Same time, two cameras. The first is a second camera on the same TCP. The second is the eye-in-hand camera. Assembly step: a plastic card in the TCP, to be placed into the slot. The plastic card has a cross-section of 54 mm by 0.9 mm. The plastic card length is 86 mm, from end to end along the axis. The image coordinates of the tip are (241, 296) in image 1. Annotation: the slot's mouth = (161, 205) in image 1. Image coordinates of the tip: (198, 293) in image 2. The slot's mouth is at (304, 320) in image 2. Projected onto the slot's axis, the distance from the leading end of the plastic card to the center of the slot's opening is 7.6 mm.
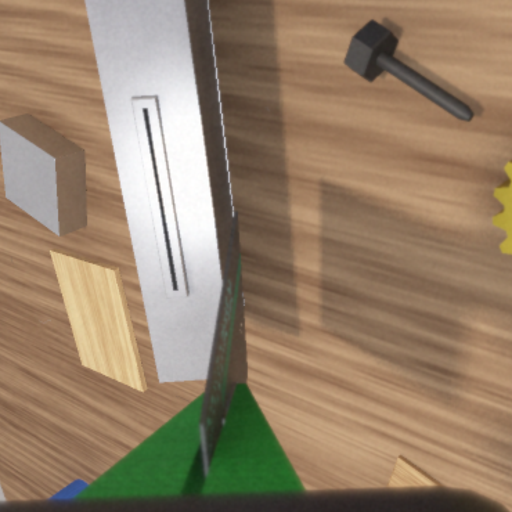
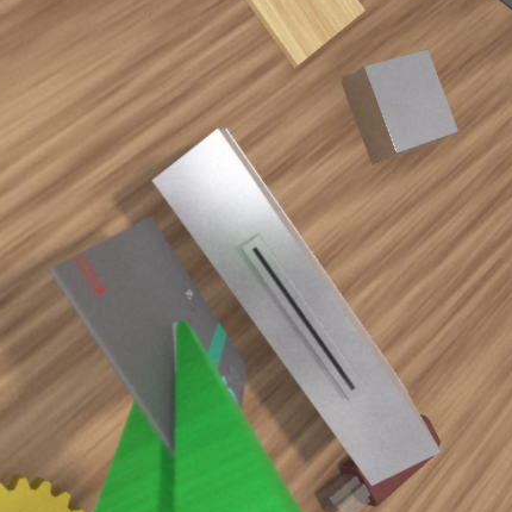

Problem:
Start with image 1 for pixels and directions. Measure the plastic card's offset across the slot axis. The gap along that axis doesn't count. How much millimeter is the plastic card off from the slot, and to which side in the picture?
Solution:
28.2 mm to the right
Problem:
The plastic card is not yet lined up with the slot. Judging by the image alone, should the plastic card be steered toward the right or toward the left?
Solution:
Toward the left
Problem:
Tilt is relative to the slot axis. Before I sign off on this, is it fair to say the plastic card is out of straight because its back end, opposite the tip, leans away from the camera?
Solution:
Yes
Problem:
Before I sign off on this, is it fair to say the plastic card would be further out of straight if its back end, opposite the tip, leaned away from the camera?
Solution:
Yes
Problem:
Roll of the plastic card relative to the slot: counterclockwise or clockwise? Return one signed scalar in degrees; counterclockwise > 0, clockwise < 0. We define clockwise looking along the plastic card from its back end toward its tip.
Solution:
-3
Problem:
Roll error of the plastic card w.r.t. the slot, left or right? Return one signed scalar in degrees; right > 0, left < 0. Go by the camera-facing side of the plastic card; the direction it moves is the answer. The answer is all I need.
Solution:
3
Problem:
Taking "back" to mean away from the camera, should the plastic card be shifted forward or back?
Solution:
forward
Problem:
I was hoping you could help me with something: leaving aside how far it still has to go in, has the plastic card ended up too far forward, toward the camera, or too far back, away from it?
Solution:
back
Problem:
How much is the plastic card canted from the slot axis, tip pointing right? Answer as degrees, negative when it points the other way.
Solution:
-1
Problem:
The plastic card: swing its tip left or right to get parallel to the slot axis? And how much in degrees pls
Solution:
right, 1°
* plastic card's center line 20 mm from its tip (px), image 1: (237, 335)
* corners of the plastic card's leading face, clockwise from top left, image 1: (234, 215), (238, 215), (247, 367), (244, 367)
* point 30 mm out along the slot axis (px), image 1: (141, 250)
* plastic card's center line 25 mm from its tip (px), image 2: (187, 313)
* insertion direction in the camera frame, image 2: [0.19, -0.30, 0.93]
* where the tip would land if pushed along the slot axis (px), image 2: (200, 287)
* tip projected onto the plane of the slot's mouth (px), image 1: (243, 283)
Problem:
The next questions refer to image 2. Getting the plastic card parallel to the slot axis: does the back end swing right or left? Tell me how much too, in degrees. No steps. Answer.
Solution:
right, 1°
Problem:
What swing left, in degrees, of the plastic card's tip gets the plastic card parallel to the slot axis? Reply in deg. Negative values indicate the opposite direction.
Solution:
1
